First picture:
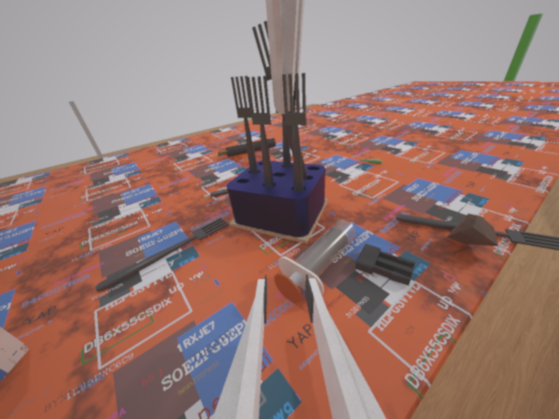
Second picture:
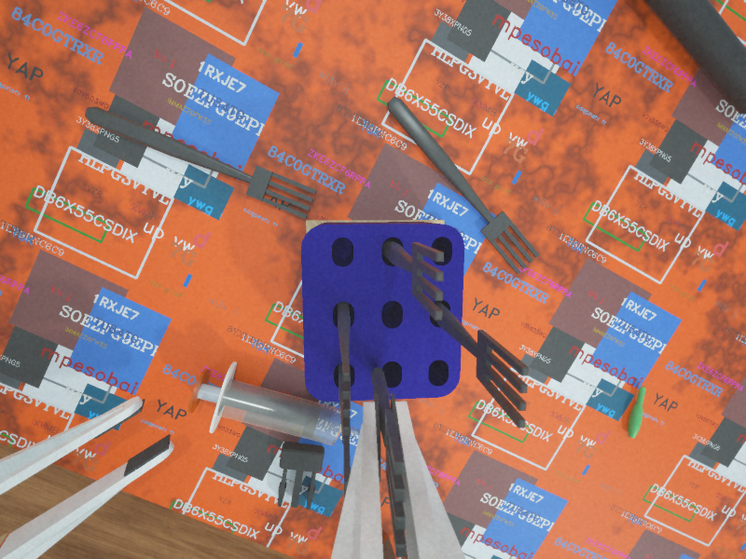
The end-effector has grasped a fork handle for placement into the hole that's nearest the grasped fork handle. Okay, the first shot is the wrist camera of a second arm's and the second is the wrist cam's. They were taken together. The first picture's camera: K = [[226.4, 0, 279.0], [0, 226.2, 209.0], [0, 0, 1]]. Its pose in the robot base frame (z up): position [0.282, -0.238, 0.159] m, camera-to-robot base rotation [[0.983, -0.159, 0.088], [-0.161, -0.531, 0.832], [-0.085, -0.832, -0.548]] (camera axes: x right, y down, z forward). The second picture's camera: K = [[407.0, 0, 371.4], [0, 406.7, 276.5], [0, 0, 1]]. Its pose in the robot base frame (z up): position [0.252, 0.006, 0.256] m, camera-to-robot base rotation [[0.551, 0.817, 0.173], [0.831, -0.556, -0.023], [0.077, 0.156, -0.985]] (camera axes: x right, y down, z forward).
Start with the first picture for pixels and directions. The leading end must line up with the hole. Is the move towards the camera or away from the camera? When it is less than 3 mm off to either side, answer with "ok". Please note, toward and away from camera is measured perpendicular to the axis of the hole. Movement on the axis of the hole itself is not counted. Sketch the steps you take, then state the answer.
The first picture: leading end at (303, 178), hole at (306, 177)
The second picture: leading end at (377, 375), hole at (391, 374)
Let g be the gap along the axis, d the offset away from the first picture's camera, and s the offset to the right in the first picture
s ≈ -3.3 mm
In the first picture it looks -1.1 mm out along the axis: 0.9 g + 0.43 d = -1.1
In the second picture it looks -7.3 mm across the axis (right is positive): 1.0 d + 0.04 s = -7.3
Solving: g = 2.2 mm, d = -7.2 mm
=> away
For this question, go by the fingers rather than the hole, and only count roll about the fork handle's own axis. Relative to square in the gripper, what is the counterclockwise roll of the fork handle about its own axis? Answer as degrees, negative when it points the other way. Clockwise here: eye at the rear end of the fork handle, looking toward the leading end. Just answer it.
0
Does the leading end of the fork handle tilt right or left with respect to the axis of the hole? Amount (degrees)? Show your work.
Leading end at (303, 178)
50 mm back along its center line: (291, 131)
If it were straight, that would be at (302, 130)
The difference has a component of 11.0 px left
At about 1.07 px/mm, that's 11.0 / 1.07 = 10.3 mm
Its rear end leans asin(10.3 / 50) = 12° that way, so its leading end points right
=> right, 12°
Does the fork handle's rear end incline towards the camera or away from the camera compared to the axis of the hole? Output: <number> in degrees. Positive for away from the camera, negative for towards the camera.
1
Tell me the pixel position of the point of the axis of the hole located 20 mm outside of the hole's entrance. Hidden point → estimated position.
(306, 160)
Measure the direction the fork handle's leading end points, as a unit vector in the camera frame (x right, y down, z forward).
[0.29, 0.82, 0.50]
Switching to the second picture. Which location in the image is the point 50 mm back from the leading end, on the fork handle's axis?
(381, 400)
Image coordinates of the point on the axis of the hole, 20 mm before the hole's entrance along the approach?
(397, 390)
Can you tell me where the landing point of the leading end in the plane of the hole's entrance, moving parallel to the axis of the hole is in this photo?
(377, 373)
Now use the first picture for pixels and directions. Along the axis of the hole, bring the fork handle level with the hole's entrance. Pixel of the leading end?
(303, 180)
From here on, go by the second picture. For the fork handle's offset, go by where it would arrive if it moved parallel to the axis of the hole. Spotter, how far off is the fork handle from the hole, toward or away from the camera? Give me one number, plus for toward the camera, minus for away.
+2.7 mm
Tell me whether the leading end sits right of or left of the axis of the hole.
left
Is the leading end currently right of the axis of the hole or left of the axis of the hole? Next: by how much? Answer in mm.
left, 7.4 mm
